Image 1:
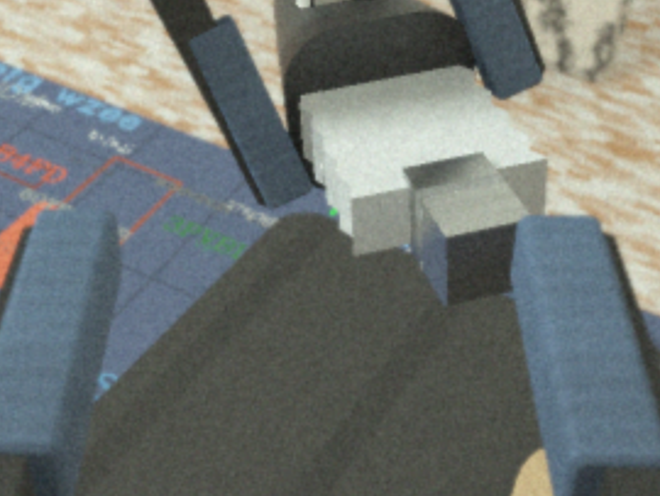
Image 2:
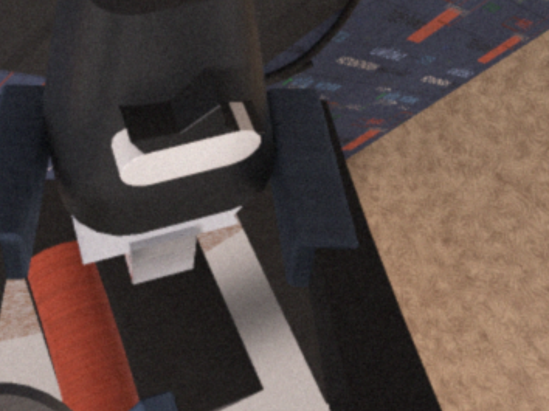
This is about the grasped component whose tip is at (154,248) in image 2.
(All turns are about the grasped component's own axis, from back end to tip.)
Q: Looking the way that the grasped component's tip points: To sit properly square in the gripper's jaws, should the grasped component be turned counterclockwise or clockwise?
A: Clockwise

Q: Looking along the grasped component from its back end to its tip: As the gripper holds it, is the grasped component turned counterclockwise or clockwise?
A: Counterclockwise
